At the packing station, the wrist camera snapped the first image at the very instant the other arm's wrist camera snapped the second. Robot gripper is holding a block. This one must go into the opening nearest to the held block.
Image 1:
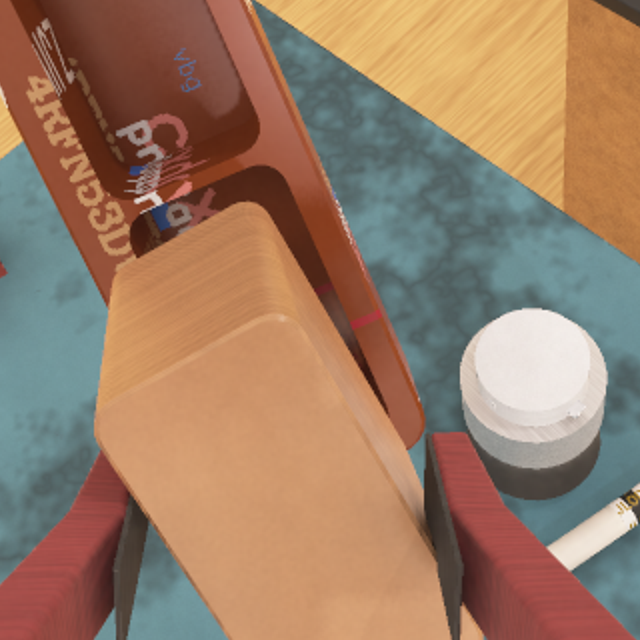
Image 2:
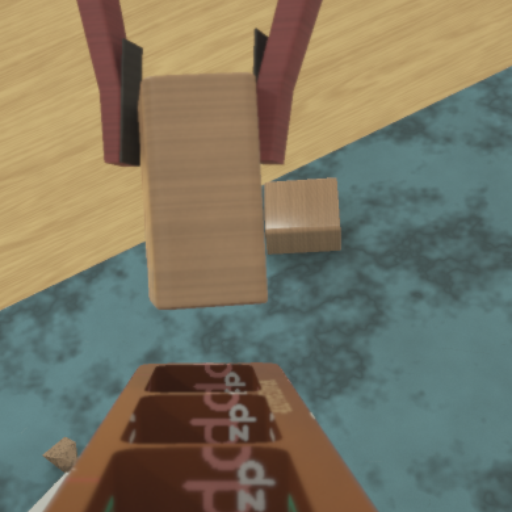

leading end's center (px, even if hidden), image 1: [263, 373]
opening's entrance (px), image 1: [262, 329]
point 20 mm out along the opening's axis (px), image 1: [265, 373]
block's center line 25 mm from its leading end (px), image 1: [276, 438]
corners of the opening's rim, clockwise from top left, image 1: [119, 222], [275, 155], [397, 429], [250, 490]
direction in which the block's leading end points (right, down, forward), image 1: [-0.12, -0.25, 0.96]
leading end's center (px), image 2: [203, 302]
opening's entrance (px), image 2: [203, 377]
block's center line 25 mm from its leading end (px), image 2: [197, 207]
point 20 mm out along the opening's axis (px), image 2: [203, 302]
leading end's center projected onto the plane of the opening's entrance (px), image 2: [204, 377]
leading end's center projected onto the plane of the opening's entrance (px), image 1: [261, 328]

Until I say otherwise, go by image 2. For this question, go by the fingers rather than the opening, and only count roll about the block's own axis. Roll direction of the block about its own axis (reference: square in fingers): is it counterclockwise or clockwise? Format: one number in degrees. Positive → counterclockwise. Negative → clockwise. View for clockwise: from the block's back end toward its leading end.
28.8

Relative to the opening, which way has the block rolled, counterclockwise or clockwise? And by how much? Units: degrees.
5.9° counterclockwise

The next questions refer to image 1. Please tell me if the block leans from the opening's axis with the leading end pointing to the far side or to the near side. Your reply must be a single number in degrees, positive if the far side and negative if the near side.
1.2
